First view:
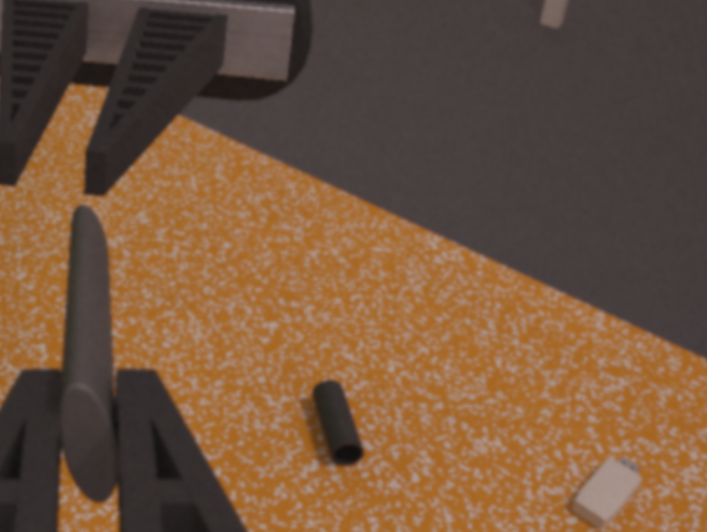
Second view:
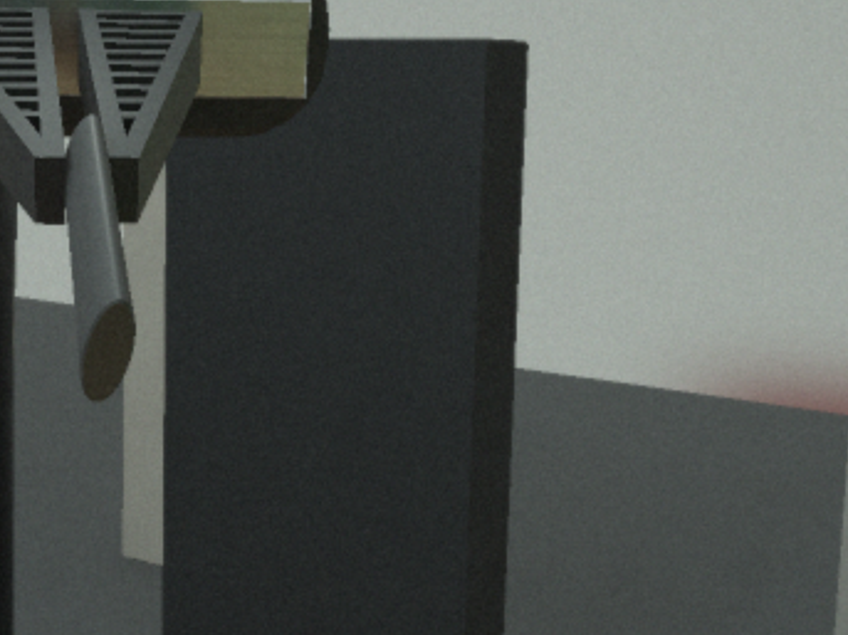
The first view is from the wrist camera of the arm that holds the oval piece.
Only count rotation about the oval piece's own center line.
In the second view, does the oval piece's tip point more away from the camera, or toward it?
toward
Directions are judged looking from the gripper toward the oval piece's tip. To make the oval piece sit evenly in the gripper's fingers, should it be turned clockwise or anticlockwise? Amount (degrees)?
11° clockwise
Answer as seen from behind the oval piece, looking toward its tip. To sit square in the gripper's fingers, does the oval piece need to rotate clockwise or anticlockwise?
clockwise
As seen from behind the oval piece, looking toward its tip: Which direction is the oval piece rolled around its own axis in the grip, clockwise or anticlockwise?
anticlockwise
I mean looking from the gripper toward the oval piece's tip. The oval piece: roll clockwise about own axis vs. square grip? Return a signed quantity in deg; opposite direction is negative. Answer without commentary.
-11
